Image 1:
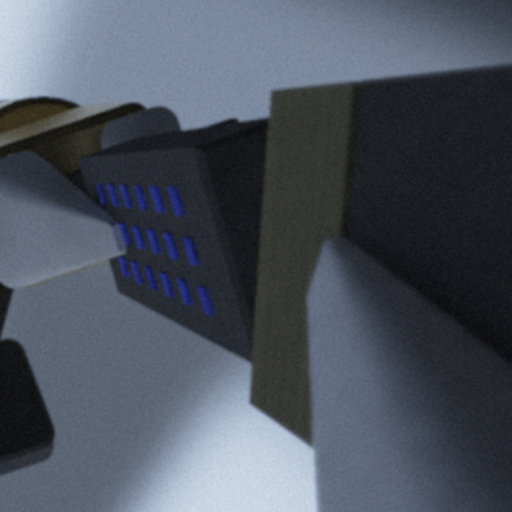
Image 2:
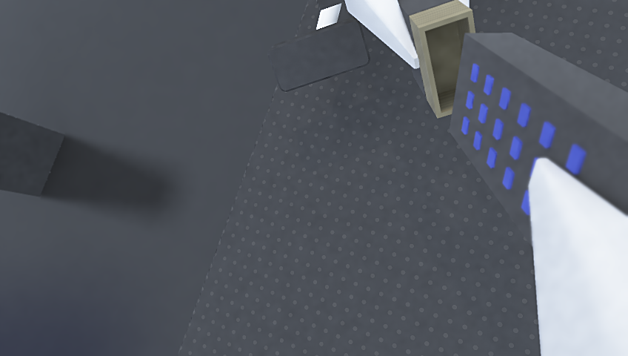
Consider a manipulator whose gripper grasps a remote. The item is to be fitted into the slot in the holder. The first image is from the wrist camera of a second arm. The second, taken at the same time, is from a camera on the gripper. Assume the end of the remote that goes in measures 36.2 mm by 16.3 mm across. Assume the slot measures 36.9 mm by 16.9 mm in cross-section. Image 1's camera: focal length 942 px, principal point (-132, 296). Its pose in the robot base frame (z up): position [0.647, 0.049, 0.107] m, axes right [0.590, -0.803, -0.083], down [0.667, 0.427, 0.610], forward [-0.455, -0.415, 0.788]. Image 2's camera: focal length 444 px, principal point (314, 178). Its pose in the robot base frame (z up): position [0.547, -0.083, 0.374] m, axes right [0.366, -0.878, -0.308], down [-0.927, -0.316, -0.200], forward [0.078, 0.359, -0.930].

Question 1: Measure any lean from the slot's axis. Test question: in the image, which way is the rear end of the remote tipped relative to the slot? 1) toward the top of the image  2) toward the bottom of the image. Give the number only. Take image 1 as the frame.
2
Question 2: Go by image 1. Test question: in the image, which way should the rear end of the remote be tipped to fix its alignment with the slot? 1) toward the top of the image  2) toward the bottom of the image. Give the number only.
1
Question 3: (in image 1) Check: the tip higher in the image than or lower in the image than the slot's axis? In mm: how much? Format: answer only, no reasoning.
lower, 1 mm
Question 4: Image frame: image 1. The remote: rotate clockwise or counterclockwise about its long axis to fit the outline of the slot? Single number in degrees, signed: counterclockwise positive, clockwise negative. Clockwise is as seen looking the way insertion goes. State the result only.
19
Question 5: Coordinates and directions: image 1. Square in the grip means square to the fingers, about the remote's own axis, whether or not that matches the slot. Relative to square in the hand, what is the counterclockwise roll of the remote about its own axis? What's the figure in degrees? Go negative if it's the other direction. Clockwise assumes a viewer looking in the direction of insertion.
0
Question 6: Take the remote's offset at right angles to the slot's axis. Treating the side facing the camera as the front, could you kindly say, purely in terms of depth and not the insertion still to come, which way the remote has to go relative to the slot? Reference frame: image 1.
Toward the front
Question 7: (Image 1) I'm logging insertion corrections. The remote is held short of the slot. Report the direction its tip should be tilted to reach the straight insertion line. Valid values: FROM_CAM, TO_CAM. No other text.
FROM_CAM
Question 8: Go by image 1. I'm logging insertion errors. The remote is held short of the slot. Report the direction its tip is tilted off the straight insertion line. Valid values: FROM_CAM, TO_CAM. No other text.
TO_CAM
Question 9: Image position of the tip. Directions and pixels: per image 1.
(277, 242)
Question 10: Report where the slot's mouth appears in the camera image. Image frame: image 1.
(339, 251)
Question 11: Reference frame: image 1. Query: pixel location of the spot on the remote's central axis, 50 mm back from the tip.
(181, 225)
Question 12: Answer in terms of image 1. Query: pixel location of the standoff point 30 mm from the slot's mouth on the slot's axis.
(248, 228)
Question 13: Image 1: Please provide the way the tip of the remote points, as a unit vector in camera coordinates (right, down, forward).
[-0.03, 0.13, -0.99]
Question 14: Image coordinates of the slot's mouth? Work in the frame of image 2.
(453, 67)
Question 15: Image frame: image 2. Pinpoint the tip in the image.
(477, 83)
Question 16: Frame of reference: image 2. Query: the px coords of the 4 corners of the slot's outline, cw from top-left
(424, 31), (467, 16), (480, 101), (441, 113)
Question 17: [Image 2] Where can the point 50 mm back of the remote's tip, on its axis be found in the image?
(542, 142)
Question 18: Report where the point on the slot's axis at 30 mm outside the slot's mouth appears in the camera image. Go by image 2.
(476, 95)
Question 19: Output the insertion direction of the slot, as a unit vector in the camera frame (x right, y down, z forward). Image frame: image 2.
[-0.01, -0.54, 0.84]
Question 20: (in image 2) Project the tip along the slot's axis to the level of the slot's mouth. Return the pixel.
(458, 62)
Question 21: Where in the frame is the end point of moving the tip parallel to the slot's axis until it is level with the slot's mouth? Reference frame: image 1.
(357, 263)
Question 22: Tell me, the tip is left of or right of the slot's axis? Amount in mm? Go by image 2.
right, 2 mm
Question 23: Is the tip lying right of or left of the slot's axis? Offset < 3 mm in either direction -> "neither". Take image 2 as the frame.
neither
